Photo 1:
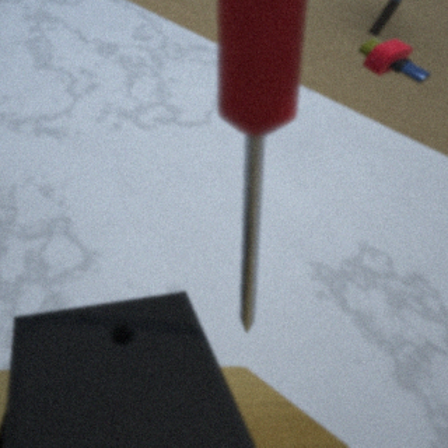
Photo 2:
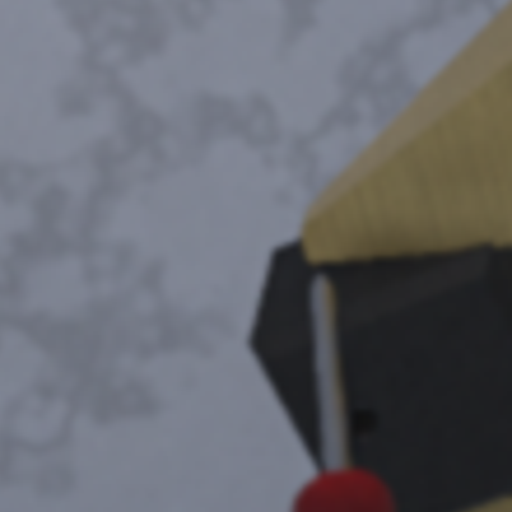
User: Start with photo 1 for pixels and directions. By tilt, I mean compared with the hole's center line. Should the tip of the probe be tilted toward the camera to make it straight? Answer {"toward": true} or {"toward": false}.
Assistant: {"toward": true}
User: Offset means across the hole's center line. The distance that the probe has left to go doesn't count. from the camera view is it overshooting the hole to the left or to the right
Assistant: to the right
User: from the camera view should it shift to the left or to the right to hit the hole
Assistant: to the left
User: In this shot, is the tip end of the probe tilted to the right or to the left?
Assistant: It's tilted to the right.
